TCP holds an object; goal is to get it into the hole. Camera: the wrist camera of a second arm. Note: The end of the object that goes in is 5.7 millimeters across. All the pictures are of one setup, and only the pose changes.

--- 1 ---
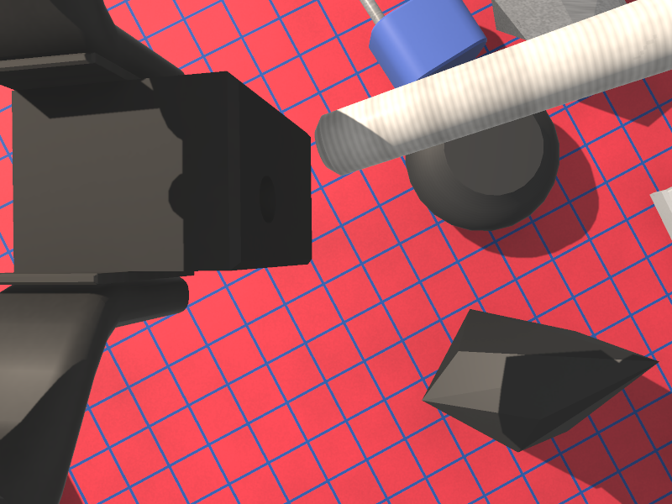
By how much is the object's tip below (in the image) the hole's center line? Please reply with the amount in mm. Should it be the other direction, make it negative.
-5.0
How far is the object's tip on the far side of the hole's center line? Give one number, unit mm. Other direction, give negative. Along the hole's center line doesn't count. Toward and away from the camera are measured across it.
-15.7
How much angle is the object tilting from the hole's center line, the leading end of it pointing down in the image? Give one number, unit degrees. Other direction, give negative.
14.6

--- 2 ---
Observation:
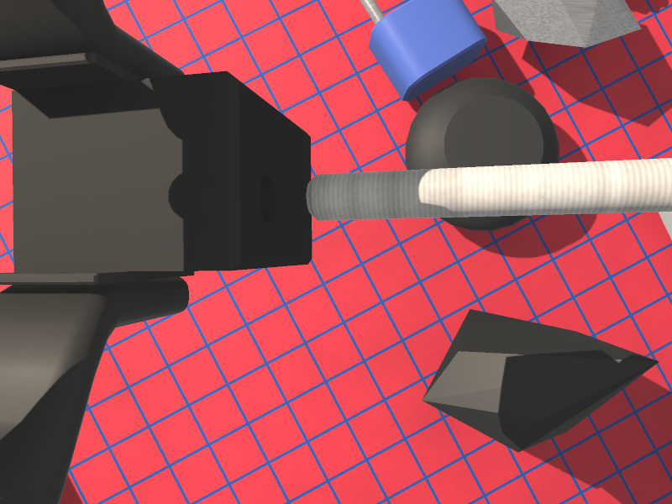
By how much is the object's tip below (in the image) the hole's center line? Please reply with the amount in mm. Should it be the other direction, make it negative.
0.0
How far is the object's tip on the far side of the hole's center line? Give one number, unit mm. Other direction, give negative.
0.0
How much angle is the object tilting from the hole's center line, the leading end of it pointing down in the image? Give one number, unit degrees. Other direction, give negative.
0.0

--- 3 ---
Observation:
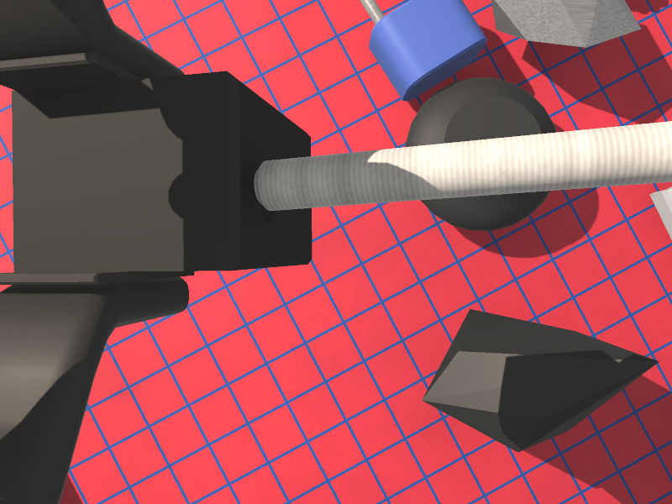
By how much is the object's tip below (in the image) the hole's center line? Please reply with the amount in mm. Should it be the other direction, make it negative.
-1.5
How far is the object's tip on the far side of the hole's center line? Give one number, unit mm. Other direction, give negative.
-5.5
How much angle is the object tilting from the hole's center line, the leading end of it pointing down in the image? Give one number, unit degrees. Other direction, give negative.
2.3

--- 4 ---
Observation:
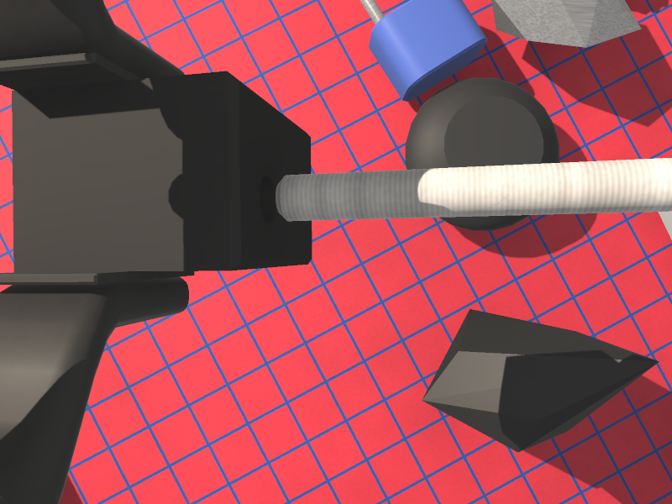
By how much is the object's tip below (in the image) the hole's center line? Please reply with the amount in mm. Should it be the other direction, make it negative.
-0.1
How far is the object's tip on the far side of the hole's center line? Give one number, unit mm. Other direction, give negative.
-0.1
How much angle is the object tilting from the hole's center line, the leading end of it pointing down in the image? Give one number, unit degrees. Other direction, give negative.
0.0
